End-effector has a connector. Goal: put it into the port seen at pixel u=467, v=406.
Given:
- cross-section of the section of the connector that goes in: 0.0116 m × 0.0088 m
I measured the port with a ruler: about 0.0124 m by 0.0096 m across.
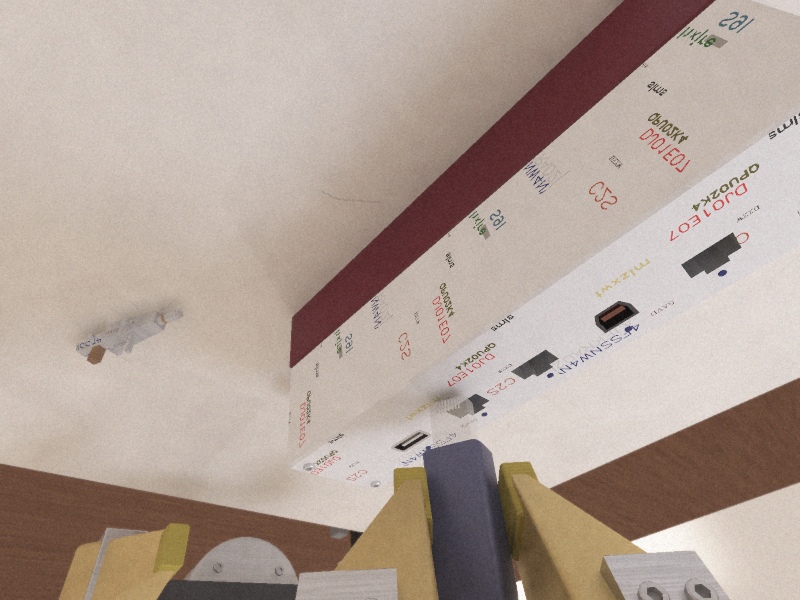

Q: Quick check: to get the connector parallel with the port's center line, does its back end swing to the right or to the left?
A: right
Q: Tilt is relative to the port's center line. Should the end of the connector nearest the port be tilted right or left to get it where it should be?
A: left
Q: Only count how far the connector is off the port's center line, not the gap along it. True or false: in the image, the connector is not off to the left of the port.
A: False
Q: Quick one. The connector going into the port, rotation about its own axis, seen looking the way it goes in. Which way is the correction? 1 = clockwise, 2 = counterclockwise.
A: 2
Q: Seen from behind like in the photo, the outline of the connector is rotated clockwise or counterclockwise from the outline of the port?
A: clockwise
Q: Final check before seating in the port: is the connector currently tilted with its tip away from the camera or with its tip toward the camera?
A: It is tilted with its tip 4° toward the camera.
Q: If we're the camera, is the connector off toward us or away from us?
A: toward us
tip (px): [450, 403]
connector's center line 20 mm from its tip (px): [459, 469]
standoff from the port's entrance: 2 mm
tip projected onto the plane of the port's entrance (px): [449, 397]
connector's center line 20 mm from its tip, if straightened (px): [466, 466]
